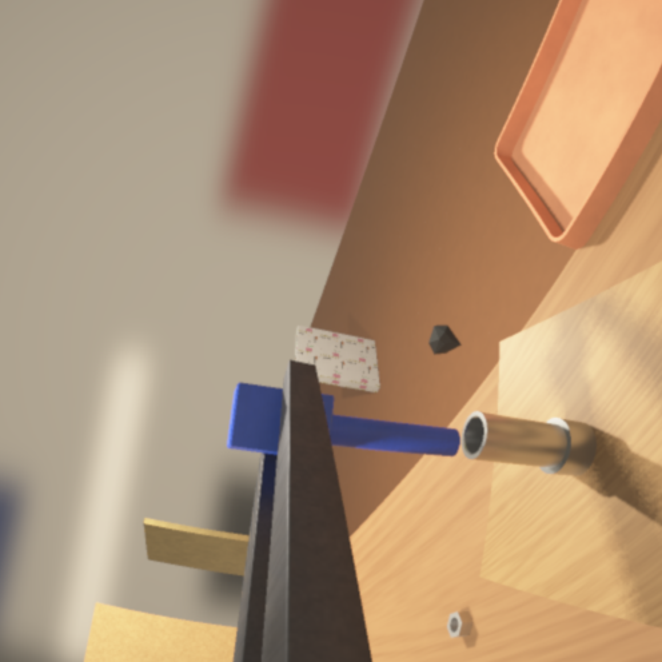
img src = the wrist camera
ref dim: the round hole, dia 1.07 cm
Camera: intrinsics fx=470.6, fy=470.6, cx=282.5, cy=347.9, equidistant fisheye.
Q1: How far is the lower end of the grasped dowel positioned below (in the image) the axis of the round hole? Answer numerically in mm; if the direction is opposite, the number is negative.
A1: 2.9
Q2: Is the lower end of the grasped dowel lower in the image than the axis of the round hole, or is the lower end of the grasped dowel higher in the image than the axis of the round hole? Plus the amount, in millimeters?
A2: 2.9 mm lower
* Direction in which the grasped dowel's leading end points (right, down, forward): [0.98, 0.15, 0.12]
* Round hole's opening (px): (473, 435)
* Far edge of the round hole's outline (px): (464, 434)
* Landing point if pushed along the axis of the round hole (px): (471, 445)
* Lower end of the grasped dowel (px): (453, 442)
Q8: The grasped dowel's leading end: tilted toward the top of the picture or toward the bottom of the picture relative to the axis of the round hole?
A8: Up
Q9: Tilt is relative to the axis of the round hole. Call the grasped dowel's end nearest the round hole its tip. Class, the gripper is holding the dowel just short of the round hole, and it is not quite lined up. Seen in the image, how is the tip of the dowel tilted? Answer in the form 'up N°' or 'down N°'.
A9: up 2.2°
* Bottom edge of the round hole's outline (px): (470, 453)
